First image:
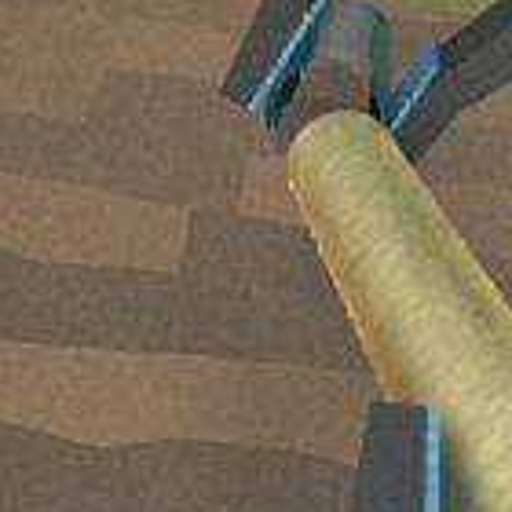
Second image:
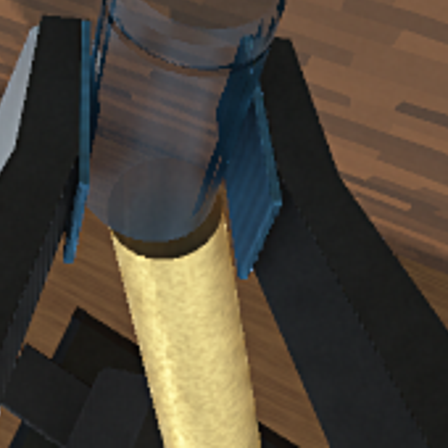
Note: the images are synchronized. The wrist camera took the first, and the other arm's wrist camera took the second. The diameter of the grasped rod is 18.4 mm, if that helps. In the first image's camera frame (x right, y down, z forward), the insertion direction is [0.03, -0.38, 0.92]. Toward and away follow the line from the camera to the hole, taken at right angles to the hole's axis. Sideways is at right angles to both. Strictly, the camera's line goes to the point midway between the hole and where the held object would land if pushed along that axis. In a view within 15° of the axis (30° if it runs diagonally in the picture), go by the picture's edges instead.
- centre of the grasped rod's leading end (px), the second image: [163, 205]
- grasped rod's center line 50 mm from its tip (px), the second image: [201, 388]
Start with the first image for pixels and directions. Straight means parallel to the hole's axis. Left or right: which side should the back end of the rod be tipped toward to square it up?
Left
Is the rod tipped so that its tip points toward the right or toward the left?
Its tip points toward the left.
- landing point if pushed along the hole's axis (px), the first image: [346, 137]
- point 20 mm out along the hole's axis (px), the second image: [126, 240]
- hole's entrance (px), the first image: [326, 117]
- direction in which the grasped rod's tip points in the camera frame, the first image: [-0.29, -0.41, 0.87]
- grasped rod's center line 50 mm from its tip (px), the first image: [435, 328]
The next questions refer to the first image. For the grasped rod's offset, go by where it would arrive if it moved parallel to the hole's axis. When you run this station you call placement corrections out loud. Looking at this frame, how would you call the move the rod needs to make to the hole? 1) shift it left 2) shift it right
1
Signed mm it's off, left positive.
-4.1 mm
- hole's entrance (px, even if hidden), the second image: [144, 169]
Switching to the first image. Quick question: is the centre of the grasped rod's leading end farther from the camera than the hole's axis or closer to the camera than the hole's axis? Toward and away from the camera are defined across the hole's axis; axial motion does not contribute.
farther
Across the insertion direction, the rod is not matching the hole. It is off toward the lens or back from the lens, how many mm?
Back from the lens, 2.8 mm.
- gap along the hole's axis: 11.2 mm
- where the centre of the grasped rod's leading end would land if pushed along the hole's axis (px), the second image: [176, 164]
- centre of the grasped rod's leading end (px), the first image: [340, 162]
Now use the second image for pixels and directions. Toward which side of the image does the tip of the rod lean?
Left
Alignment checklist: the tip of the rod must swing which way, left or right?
right
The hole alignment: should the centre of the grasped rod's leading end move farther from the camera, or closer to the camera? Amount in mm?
closer, 2.7 mm
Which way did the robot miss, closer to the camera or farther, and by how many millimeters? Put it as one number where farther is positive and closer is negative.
+2.7 mm
